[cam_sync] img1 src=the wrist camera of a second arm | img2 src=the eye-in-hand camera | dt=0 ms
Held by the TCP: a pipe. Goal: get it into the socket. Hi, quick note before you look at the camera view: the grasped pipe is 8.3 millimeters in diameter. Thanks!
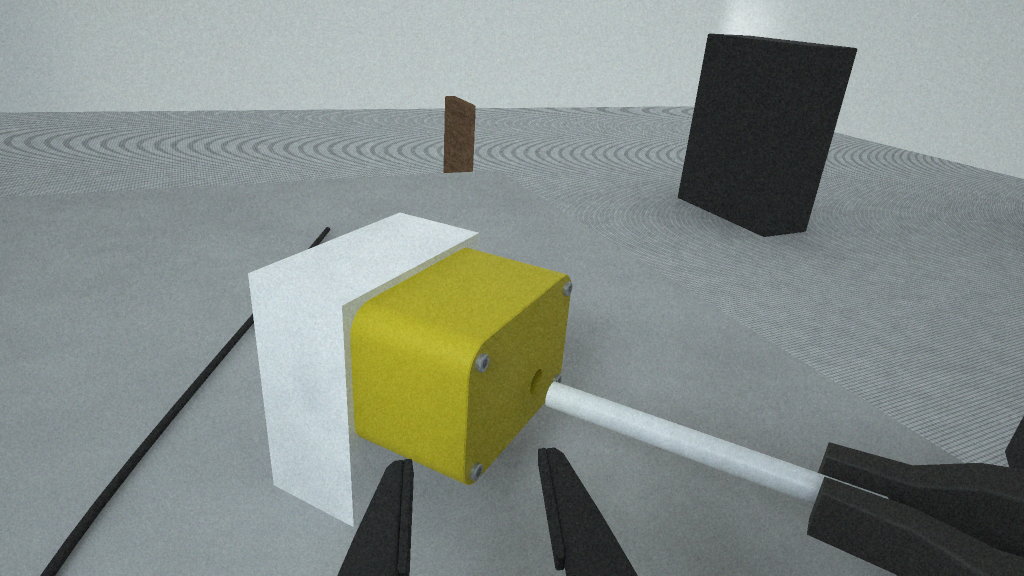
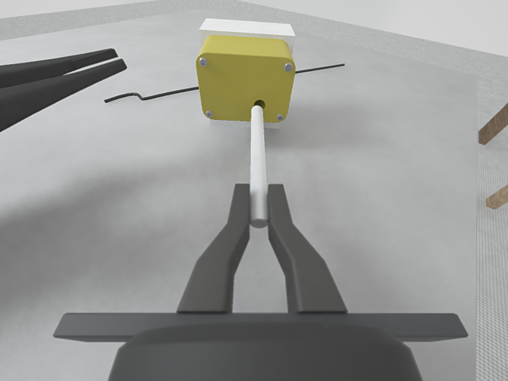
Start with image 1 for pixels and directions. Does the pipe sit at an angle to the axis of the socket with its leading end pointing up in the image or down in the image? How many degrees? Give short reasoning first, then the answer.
Leading end at (551, 393)
50 mm back along its center line: (709, 450)
If it were straight, that would be at (709, 450)
The difference has a component of 0.0 px down in the image
At about 3.54 px/mm, that's 0.0 / 3.54 = 0.0 mm
Its back end leans asin(0.0 / 50) = 0° that way
So: 0°
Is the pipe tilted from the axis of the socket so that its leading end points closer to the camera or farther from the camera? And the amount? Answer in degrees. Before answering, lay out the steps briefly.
If it were straight, the pipe would be seen about 73° from end-on
It's seen about 73° from end-on
Its back end leans 73 - 73 = 0°
So: 0°
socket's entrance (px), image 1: (536, 381)
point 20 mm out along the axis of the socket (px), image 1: (593, 402)
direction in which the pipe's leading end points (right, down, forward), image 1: [-0.88, -0.25, 0.40]
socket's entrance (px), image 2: (259, 105)
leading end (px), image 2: (257, 111)
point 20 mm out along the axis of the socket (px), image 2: (260, 120)
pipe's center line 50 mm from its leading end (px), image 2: (257, 156)
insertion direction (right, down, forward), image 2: [0.00, -0.76, 0.64]
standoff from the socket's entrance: 6.2 mm
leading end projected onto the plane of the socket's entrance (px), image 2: (256, 106)
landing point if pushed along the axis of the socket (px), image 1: (533, 387)
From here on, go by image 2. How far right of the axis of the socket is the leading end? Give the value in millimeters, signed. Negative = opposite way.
-2.0
